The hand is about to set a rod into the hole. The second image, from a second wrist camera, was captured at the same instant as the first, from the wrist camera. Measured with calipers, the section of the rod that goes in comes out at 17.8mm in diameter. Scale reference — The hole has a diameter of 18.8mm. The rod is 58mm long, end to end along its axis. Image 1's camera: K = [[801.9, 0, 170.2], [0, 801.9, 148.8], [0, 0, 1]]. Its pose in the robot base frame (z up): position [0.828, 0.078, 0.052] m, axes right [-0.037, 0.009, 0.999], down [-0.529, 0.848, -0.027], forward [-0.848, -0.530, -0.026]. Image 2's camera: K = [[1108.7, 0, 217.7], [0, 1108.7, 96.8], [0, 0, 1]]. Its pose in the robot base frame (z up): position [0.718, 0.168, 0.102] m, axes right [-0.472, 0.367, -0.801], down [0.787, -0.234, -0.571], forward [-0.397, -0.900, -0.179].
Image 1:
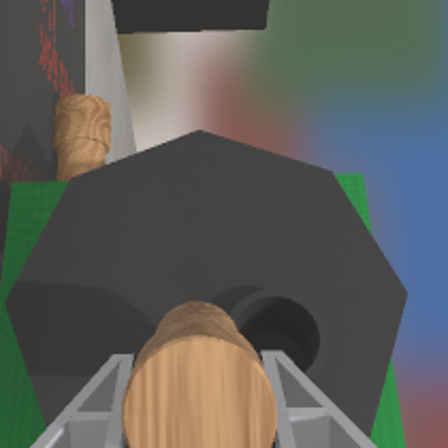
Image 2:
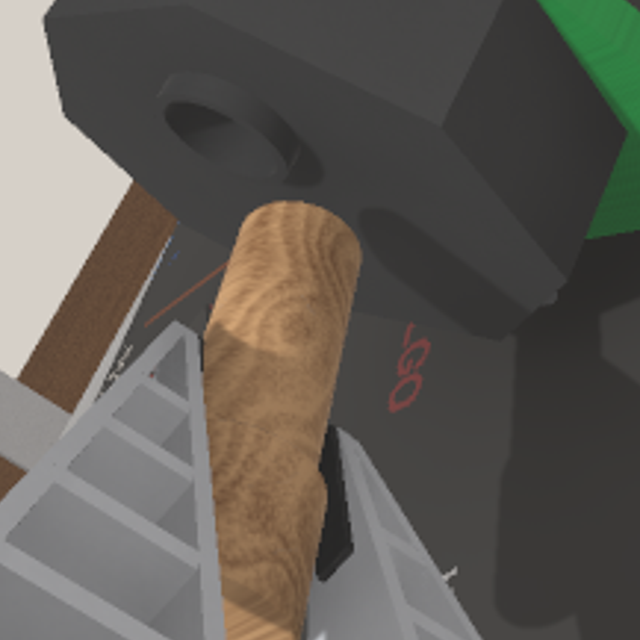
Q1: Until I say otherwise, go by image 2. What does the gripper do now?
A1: Swing the rod's tail end 7° left and 27° away from the camera, pivoting on its tip. Shift the rod 17.5 mm left and 1.6 mm toward the camera. Then slide it straight in.
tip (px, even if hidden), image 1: [197, 343]
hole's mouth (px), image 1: [276, 337]
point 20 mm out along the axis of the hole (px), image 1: [284, 303]
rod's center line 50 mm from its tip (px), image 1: [198, 401]
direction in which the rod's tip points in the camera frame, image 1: [0.03, 0.07, 1.00]
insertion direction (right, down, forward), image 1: [0.04, 0.53, 0.85]
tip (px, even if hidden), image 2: [301, 239]
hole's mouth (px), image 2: [219, 140]
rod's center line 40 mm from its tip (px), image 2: [237, 473]
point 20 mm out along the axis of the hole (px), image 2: [151, 255]
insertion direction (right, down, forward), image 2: [0.47, -0.79, 0.40]
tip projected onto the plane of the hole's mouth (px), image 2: [321, 202]
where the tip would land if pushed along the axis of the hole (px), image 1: [197, 353]
